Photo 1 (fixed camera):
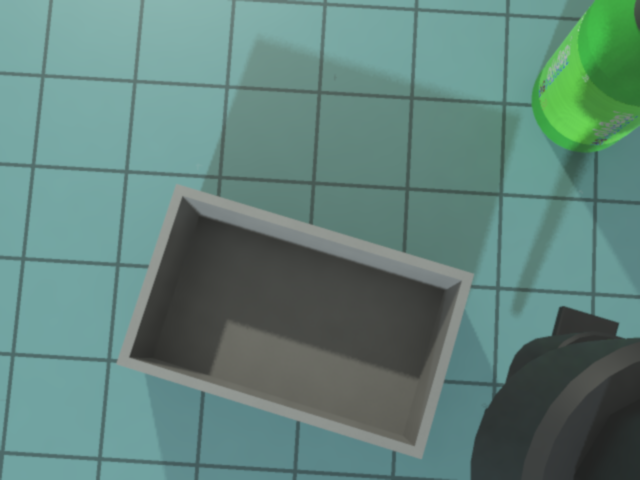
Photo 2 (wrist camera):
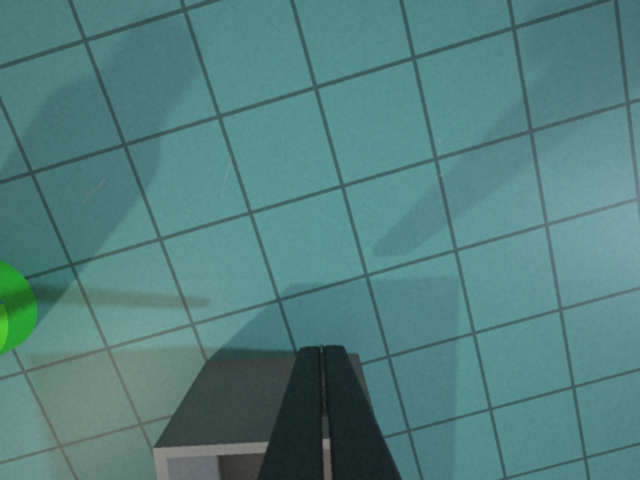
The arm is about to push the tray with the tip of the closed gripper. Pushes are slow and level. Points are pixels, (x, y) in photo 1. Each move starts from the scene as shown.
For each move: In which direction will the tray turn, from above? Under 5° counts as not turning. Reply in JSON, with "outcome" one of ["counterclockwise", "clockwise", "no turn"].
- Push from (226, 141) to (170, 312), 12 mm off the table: {"outcome": "counterclockwise"}
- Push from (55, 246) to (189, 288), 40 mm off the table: {"outcome": "no turn"}
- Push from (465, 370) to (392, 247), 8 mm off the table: {"outcome": "counterclockwise"}
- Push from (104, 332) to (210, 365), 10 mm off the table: {"outcome": "counterclockwise"}
